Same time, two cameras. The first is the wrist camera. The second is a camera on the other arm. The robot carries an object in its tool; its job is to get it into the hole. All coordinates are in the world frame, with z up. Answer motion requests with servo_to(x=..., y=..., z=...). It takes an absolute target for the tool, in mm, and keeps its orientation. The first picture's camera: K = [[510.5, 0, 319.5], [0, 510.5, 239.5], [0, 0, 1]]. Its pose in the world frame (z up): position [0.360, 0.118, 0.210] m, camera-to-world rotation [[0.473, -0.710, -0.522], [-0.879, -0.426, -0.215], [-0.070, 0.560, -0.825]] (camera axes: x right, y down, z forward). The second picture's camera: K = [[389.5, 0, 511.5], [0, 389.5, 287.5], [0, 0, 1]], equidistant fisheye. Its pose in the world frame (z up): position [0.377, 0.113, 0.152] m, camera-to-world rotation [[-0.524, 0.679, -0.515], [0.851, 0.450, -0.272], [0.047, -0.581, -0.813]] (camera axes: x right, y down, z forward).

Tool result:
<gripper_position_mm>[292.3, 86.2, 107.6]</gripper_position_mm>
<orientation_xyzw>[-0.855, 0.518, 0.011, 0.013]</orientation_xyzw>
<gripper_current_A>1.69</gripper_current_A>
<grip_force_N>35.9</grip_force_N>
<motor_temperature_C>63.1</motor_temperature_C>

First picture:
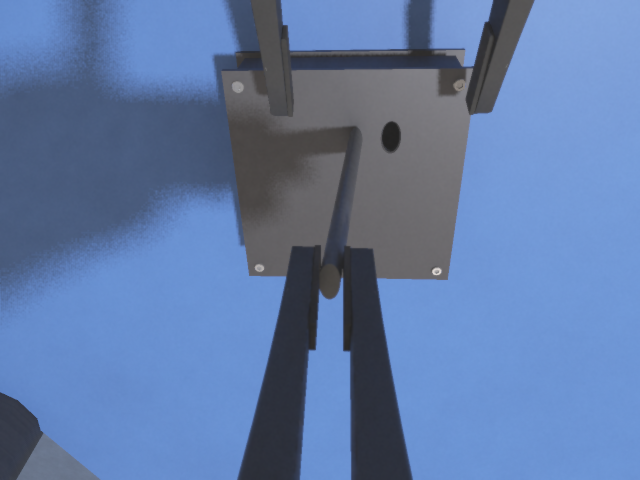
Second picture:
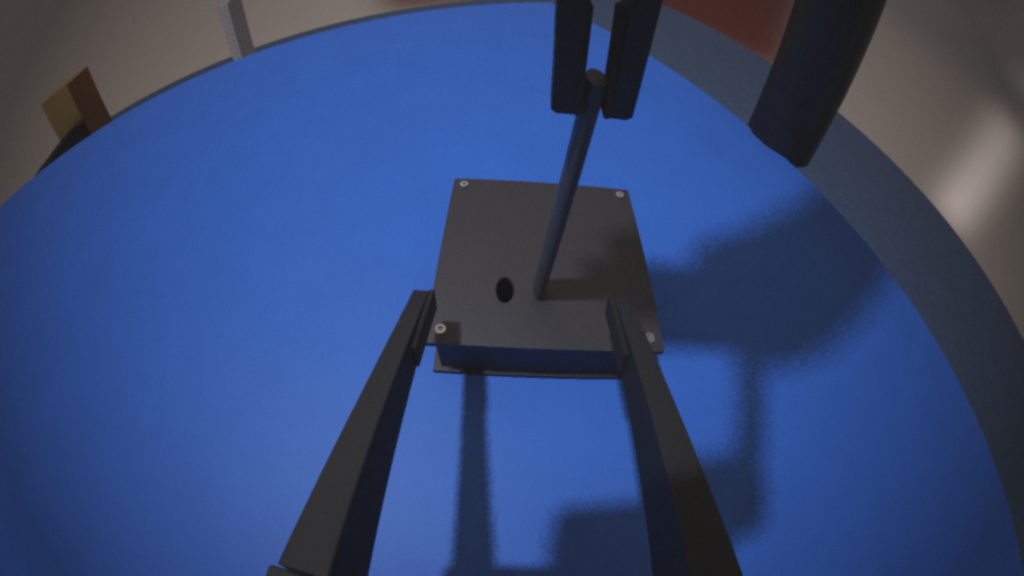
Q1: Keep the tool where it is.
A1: servo_to(x=292.3, y=86.2, z=107.6)
